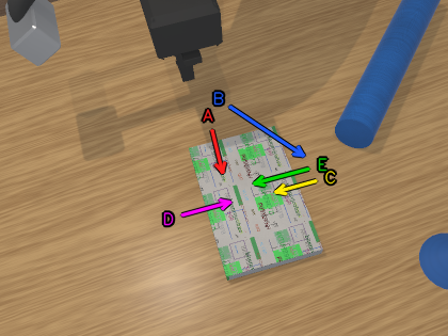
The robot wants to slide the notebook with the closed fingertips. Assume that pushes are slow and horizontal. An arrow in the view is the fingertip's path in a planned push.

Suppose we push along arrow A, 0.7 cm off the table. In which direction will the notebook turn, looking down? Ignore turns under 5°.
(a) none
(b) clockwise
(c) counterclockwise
c
